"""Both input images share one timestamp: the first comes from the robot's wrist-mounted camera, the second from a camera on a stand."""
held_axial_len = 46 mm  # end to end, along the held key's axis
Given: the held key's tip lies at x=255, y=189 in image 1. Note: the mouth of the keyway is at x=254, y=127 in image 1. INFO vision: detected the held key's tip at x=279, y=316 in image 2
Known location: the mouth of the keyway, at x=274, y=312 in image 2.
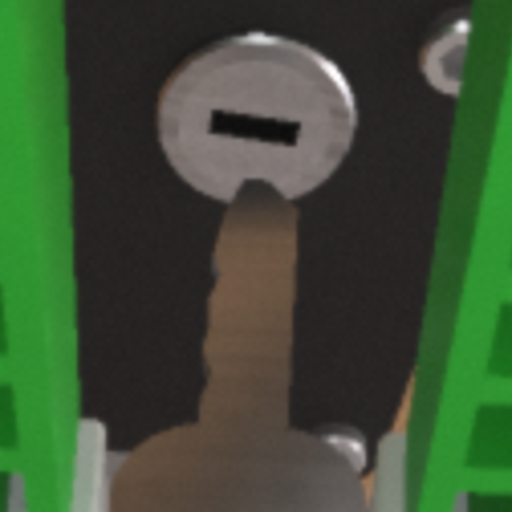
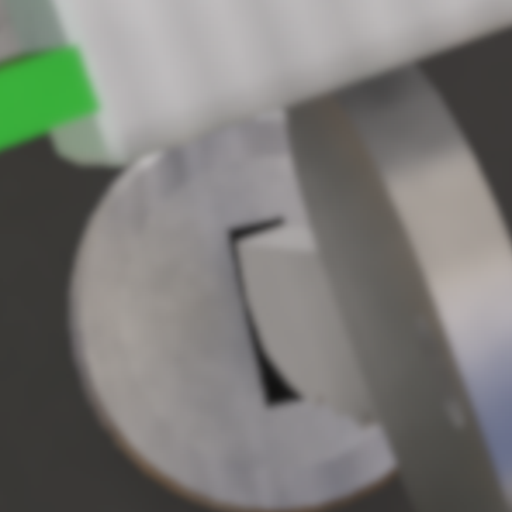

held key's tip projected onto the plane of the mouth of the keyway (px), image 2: x=249, y=311
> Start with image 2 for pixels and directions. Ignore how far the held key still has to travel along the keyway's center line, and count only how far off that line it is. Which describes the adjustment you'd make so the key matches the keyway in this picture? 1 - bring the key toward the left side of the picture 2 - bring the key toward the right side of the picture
2
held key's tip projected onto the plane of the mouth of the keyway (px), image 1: x=259, y=118
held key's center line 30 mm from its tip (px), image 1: x=238, y=480
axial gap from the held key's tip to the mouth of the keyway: 7.9 mm
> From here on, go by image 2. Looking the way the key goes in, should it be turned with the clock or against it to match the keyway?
With it
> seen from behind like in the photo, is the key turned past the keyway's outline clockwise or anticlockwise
anticlockwise
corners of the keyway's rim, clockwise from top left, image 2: x=226, y=228, x=283, y=216, x=323, y=396, x=265, y=408
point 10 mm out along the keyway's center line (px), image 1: x=249, y=218
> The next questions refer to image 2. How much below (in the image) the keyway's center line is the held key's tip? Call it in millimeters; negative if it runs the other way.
-0.1
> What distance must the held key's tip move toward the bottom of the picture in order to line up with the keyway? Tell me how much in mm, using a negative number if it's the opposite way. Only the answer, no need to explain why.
0.1
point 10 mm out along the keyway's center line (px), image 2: x=313, y=319
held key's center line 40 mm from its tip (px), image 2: x=468, y=353
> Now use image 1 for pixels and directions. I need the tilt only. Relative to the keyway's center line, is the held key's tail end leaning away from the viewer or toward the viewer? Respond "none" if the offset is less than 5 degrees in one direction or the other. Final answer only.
none
